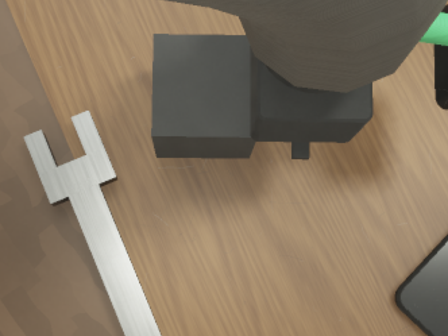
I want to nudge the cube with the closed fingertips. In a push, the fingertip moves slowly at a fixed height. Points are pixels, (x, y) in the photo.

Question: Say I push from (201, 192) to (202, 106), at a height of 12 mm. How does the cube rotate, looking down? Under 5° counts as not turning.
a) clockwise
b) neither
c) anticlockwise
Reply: b
